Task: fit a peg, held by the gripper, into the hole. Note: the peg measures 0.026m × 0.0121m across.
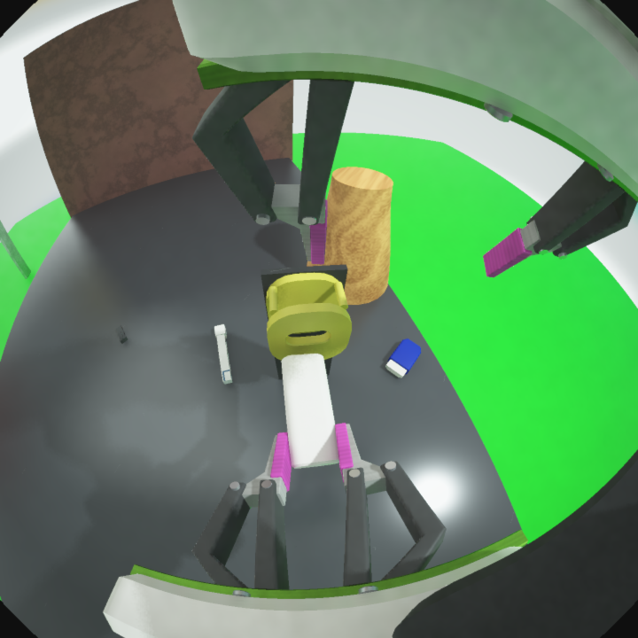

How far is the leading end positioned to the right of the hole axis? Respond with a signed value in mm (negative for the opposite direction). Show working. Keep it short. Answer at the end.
Leading end at (302, 358), hole at (308, 338)
Gap along the axis ≈ 7.5 mm
Pushed straight in, it lands at (301, 347)
Its miss has a component of 8.4 px to the left
Scale that way ≈ 1.62 px/mm
Offset = 8.4 / 1.62 = 5.2 mm
Answer: -5.2

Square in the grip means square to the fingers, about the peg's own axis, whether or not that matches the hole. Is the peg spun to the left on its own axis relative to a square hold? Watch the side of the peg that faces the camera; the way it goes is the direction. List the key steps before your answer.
Across its leading end, its midline runs from (283, 359) to (321, 356)
Square in the fingers, that would run from (284, 361) to (320, 354)
So it's rolled about 13° to the right
Answer: no

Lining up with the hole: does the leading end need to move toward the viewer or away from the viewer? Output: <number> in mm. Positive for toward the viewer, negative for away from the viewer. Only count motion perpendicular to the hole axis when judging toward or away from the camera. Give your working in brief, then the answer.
Leading end at (302, 358), hole at (308, 338)
Gap along the axis ≈ 7.5 mm
Pushed straight in, it lands at (301, 347)
Its miss has a component of 8.4 px away from the viewer
Scale that way ≈ 0.87 px/mm
Offset = 8.4 / 0.87 = 9.7 mm
Answer: 9.7
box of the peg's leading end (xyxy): [283, 353, 321, 362]
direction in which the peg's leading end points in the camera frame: [-0.14, -0.79, 0.60]
